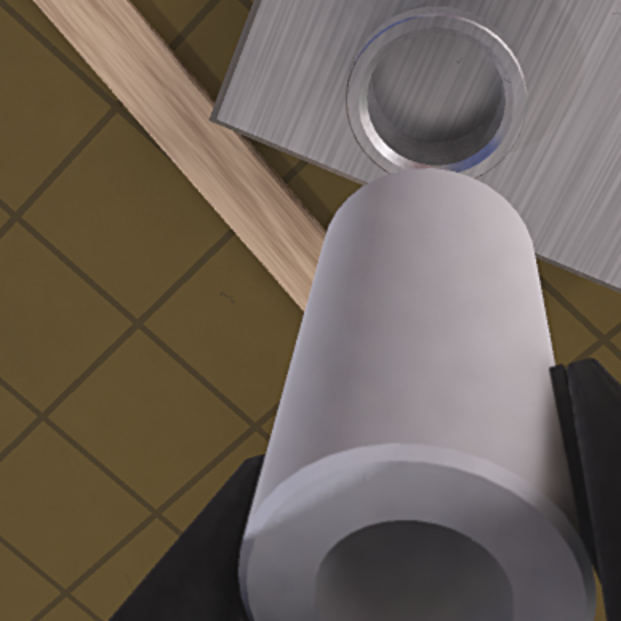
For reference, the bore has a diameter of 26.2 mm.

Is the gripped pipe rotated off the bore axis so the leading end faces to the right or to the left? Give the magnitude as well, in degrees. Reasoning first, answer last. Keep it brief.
Leading end at (427, 266)
30 mm back along its center line: (420, 437)
If it were straight, that would be at (420, 426)
The difference has a component of 0.1 px to the right
At about 11.45 px/mm, that's 0.1 / 11.45 = 0.0 mm
Its rear end leans asin(0.0 / 30) = 0° that way
=> 0°
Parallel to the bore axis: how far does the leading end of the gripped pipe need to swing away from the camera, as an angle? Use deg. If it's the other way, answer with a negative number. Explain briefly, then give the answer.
Leading end at (427, 266)
30 mm back along its center line: (420, 437)
If it were straight, that would be at (420, 426)
The difference has a component of 10.7 px further from the camera
At about 9.77 px/mm, that's 10.7 / 9.77 = 1.1 mm
Its rear end leans asin(1.1 / 30) = 2° that way, so its leading end points nearer to the camera
=> 2
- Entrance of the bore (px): (435, 103)
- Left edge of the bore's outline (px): (366, 100)
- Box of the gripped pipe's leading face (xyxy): [321, 168, 535, 357]
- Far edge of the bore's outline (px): (432, 168)
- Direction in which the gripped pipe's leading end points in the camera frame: [0.11, -0.30, 0.95]
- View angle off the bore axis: 17°
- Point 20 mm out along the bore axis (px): (434, 138)
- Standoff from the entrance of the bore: 65.5 mm
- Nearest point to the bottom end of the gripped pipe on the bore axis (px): (429, 266)
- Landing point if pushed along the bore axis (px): (434, 102)
